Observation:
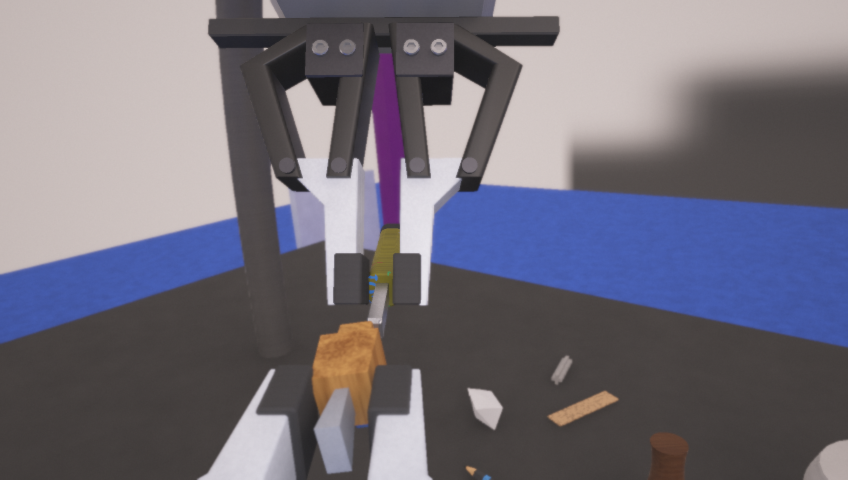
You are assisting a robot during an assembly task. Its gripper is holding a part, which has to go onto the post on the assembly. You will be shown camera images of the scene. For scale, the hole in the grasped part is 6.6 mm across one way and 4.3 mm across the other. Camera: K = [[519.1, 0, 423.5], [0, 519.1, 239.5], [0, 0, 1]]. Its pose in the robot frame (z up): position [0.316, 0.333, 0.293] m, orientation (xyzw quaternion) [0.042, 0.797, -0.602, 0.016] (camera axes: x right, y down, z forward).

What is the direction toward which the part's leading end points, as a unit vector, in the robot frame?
[-0.07, -0.99, 0.09]
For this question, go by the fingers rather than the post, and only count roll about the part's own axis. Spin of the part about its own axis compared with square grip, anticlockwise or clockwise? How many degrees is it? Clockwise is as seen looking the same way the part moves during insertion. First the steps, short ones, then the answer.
Across its leading end, its midline runs from (344,342) to (376,338)
Square in the fingers, that would run from (343,340) to (376,340)
So it's rolled about 8° anticlockwise
Answer: anticlockwise, 8°
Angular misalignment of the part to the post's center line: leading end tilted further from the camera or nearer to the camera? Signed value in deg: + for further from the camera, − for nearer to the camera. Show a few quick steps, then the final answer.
Leading end at (360,340)
30 mm back along its center line: (340,419)
If it were straight, that would be at (340,419)
The difference has a component of 0.0 px nearer to the camera
At about 3.86 px/mm, that's 0.0 / 3.86 = 0.0 mm
Its rear end leans asin(0.0 / 30) = 0° that way
Answer: 0
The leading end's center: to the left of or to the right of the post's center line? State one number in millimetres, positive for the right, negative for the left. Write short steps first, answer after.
Leading end at (360,340), post at (374,330)
Gap along the axis ≈ 6.8 mm
Pushed straight on, it lands at (363,326)
Its miss has a component of 11.9 px to the left
Scale that way ≈ 3.66 px/mm
Offset = 11.9 / 3.66 = 3.3 mm
Answer: -3.3
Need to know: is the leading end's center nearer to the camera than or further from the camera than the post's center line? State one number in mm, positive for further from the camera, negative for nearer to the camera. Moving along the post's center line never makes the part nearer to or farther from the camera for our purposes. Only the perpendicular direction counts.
-0.3
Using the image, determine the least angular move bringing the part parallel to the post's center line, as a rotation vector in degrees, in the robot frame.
[0, 0, 0]
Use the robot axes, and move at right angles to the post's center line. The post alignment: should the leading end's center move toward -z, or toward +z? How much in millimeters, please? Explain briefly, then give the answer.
Move to the right ≈ 3.2 mm, along [-0.95, 0.04, -0.30]
Move further from the camera ≈ 0.3 mm, along [0.29, -0.11, -0.95]
z: 3.2 × -0.3 + 0.3 × -0.95 = -1.2 mm
Answer: -z, 1.2 mm
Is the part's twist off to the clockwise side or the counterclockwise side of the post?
counterclockwise
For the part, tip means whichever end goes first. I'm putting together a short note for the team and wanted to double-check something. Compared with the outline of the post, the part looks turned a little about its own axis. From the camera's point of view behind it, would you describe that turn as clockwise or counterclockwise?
Counterclockwise
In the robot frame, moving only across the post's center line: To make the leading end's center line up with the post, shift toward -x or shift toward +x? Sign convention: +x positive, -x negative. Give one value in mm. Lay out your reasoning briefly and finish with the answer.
Move to the right ≈ 3.2 mm, along [-0.95, 0.04, -0.30]
Move further from the camera ≈ 0.3 mm, along [0.29, -0.11, -0.95]
x: 3.2 × -0.95 + 0.3 × 0.29 = -3.0 mm
Answer: -3.0
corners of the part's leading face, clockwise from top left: (339,324), (372,320), (380,355), (348,359)
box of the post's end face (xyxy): [367, 320, 381, 339]
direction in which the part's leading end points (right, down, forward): [0.02, -0.37, 0.93]
